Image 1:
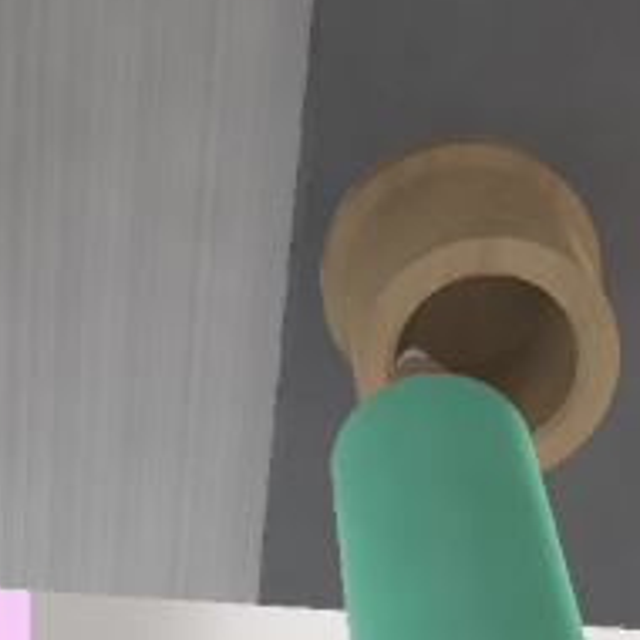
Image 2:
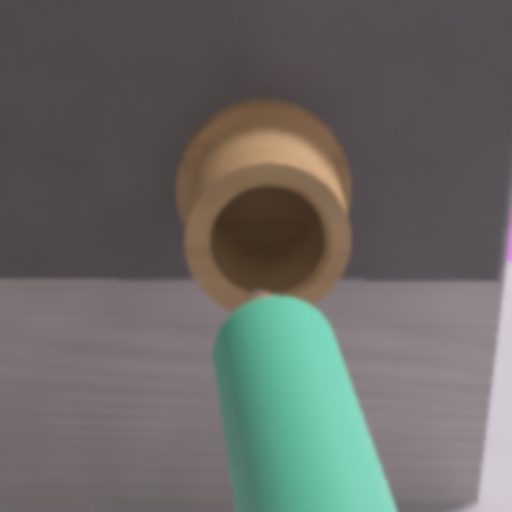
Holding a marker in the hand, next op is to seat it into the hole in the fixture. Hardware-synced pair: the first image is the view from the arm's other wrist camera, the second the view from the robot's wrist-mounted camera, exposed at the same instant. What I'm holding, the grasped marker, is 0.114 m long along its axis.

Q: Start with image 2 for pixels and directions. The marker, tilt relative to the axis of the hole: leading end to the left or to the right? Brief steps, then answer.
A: Leading end at [259, 294]
50 mm back along its center line: [301, 463]
If it were straight, that would be at [270, 466]
The difference has a component of 31.5 px to the right
At about 8.79 px/mm, that's 31.5 / 8.79 = 3.6 mm
Its back end leans asin(3.6 / 50) = 4° that way, so its leading end points to the left
Answer: left
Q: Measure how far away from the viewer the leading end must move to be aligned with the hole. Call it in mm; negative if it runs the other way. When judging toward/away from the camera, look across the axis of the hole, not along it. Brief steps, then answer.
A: Image 2: leading end at [259, 294], hole at [267, 243]
Image 1: leading end at [411, 356], hole at [487, 365]
Let g be the gap along the axis, d the offset away from image 2's camera, and s the offset to the right in image 2
s ≈ -1.8 mm
In image 2 it looks 7.3 mm out along the axis: 0.36 g + 0.93 d + 0.01 s = 7.3
In image 1 it looks -2.9 mm out along the axis: 0.39 g - 0.29 d + 0.88 s = -2.9
Solving: g = 1.9 mm, d = 7.1 mm
Answer: -7.1
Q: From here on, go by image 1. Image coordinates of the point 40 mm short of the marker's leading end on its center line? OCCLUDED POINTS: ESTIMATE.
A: [455, 589]
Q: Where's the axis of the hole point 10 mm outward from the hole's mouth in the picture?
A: [500, 408]
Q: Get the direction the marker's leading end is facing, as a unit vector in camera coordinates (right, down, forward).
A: [-0.02, -0.55, 0.84]
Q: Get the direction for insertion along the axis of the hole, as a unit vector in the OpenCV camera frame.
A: [-0.02, -0.49, 0.87]
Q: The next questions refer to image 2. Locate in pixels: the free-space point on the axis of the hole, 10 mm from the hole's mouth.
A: [270, 268]
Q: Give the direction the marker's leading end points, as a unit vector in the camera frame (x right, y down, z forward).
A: [-0.06, -0.47, 0.88]
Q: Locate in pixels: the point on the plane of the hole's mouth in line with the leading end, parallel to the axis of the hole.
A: [258, 289]
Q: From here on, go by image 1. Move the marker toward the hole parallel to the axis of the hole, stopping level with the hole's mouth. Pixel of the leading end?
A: [410, 348]
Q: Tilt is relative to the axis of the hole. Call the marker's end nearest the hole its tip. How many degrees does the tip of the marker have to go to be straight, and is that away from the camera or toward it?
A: 4°, away from the camera
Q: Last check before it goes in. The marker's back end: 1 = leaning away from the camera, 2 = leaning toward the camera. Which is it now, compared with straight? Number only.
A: 1
